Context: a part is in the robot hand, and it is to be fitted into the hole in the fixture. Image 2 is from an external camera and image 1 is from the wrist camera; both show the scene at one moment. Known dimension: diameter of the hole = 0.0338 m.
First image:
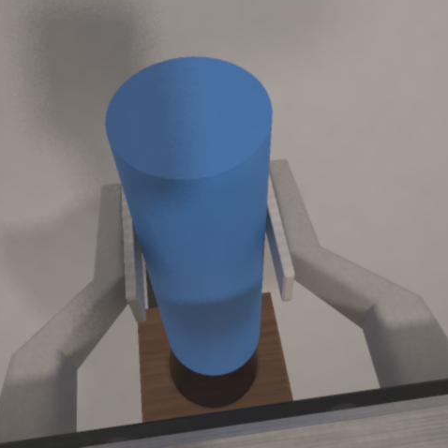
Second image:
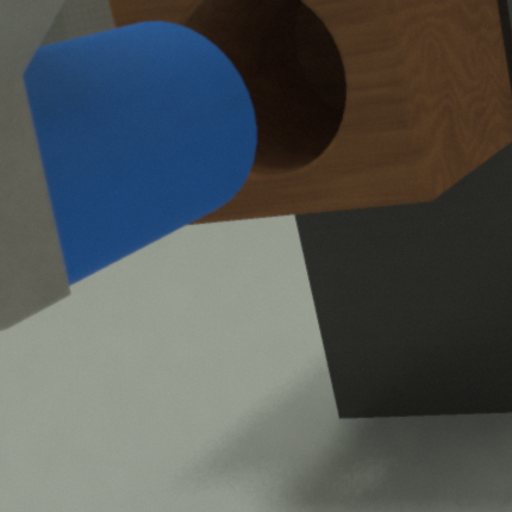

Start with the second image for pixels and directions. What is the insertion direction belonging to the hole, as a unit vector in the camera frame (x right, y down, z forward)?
[0.31, -0.36, 0.88]
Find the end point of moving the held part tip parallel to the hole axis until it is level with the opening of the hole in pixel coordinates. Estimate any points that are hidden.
(249, 91)
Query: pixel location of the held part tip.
(168, 121)
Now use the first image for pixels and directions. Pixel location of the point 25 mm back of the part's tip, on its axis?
(209, 297)
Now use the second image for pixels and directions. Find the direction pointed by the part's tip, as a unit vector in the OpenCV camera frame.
[0.32, -0.36, 0.88]
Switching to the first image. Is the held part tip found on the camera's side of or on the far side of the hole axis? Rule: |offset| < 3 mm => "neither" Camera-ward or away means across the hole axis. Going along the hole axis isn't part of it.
neither
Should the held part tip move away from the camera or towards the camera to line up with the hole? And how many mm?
1.3 mm towards
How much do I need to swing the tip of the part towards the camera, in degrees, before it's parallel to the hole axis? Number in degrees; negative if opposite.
0.0
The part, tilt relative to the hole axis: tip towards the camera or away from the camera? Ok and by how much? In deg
0.0 degrees
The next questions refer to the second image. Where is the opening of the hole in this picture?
(256, 82)
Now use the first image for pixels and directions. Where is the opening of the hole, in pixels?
(212, 360)
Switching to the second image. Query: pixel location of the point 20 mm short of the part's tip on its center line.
(95, 149)
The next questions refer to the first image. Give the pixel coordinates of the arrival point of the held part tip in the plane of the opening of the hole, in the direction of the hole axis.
(217, 356)
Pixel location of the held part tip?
(213, 328)
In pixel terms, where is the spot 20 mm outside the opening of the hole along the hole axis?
(209, 341)
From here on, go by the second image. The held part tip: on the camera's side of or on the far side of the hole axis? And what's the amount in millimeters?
2.0 mm to the far side
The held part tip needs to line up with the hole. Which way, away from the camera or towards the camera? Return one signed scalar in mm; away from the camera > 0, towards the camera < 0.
-2.0
